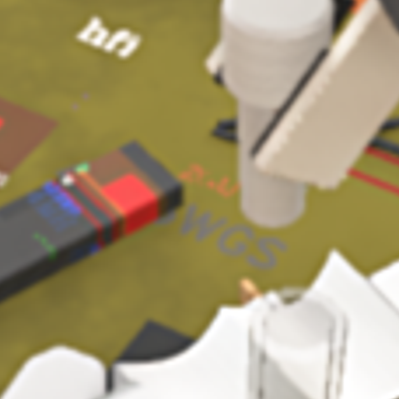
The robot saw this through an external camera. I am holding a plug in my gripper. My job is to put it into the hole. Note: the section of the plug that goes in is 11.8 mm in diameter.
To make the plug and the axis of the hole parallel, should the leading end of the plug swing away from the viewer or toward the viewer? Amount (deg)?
Away, 1°
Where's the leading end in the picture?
(272, 205)
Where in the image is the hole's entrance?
(299, 322)
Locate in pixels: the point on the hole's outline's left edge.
(263, 321)
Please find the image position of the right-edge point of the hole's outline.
(334, 324)
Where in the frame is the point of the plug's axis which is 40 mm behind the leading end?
(278, 12)
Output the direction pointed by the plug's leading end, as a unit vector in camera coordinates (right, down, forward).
[-0.08, 0.77, 0.63]
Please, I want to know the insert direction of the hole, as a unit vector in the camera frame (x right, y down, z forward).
[-0.10, 0.76, 0.64]
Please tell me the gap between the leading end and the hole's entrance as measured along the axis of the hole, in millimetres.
27 mm
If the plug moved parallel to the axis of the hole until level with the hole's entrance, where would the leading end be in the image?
(266, 316)
